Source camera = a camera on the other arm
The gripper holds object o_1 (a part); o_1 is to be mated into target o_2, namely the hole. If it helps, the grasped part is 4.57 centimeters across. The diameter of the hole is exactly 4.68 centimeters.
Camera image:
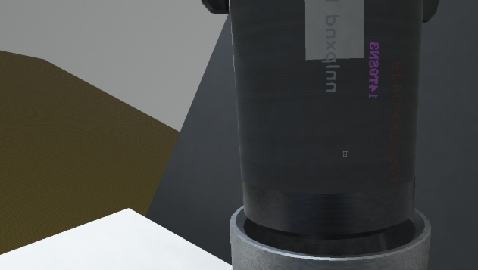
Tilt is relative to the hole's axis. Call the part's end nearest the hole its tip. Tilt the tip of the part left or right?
Left

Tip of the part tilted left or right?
Right
